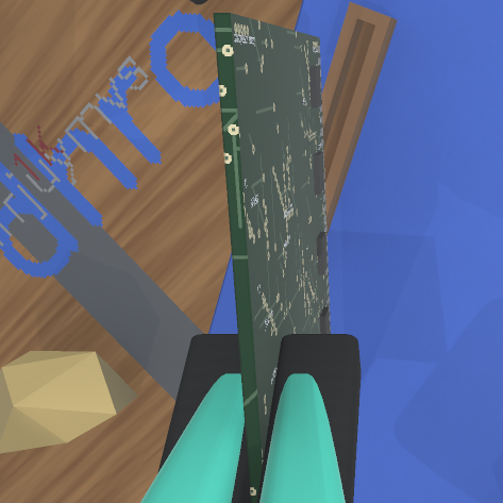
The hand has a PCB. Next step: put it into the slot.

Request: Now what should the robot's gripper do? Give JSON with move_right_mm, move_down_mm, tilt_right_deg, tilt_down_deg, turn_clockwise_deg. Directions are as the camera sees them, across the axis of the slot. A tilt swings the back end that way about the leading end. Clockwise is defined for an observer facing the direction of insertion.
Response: {"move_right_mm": -6.7, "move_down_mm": -4.5, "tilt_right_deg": -8, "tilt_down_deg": -1, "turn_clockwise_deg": 20}

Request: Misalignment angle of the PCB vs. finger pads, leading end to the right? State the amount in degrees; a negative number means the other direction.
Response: 0
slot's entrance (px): [298, 239]
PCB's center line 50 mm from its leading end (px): [281, 364]
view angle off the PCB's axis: 16 deg
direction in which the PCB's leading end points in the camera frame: [0.00, -0.31, 0.95]
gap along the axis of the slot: 5.7 mm
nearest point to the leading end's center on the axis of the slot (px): [289, 245]
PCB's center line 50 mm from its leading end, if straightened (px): [227, 358]
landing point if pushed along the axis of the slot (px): [331, 262]
